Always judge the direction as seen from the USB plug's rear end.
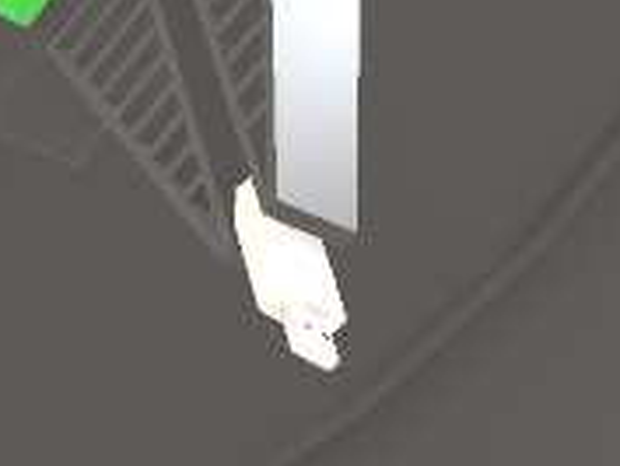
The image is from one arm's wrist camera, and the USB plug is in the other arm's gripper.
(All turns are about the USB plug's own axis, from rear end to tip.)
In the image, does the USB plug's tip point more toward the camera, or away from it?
toward
